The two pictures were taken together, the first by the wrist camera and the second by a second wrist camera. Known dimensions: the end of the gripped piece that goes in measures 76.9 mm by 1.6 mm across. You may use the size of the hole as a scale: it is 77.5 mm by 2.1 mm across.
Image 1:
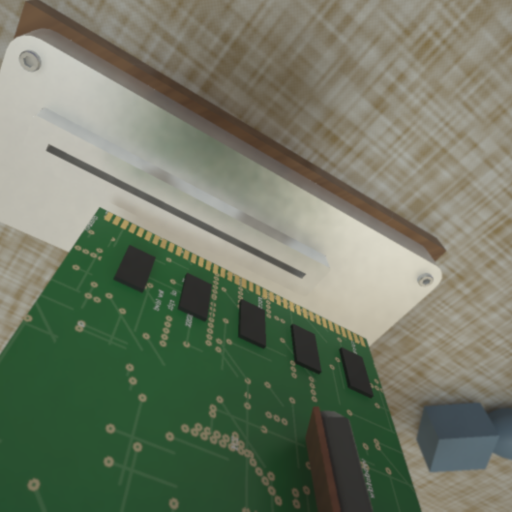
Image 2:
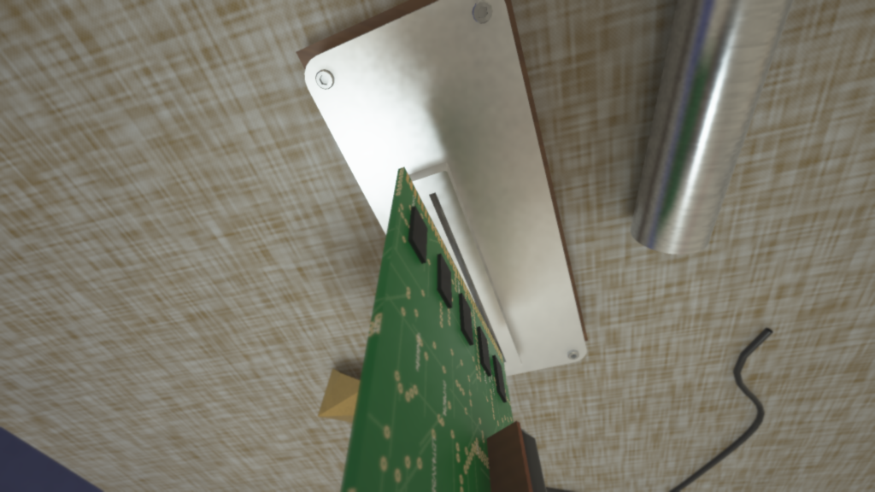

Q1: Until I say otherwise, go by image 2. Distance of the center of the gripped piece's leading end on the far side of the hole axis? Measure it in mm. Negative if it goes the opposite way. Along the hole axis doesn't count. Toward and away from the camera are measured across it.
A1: -16
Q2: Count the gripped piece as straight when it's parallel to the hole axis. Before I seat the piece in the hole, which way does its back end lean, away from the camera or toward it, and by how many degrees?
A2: Away from the camera, by 4 degrees.
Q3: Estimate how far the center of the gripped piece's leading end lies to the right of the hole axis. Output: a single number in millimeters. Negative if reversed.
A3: -4
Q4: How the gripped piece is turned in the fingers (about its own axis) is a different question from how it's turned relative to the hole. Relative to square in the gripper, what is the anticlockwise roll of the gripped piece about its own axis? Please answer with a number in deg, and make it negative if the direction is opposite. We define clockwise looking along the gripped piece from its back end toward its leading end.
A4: -27
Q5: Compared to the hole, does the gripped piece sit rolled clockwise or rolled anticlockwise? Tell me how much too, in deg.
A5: anticlockwise, 2 deg
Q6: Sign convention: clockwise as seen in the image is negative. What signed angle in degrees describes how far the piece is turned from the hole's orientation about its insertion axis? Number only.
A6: 2
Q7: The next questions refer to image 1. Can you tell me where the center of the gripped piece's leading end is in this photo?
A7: (240, 279)
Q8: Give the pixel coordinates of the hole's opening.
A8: (187, 218)
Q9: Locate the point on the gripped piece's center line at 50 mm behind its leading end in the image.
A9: (233, 476)
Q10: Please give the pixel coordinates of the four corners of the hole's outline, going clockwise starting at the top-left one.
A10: (53, 146), (302, 272), (298, 277), (50, 153)
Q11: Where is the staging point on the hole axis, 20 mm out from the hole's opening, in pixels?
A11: (182, 262)
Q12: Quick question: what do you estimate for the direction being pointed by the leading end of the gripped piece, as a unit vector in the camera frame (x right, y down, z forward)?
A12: [0.06, -0.50, 0.86]
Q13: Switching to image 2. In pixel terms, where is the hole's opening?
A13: (473, 291)
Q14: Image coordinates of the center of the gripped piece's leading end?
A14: (461, 281)
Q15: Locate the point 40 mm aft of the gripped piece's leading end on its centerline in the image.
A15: (471, 421)
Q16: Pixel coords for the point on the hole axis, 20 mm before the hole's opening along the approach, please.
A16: (477, 336)
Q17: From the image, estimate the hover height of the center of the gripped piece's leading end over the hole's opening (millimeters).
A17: 14 mm
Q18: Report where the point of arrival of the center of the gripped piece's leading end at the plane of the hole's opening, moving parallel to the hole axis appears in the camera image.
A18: (460, 252)
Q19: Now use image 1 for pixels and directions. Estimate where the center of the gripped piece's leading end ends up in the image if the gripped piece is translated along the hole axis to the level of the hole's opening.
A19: (238, 246)
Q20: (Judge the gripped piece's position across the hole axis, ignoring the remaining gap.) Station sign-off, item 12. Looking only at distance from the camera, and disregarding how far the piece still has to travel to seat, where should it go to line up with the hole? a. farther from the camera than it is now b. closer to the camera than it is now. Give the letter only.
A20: b
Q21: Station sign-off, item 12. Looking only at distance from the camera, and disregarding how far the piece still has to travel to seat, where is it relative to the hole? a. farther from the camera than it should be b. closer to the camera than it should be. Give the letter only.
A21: a
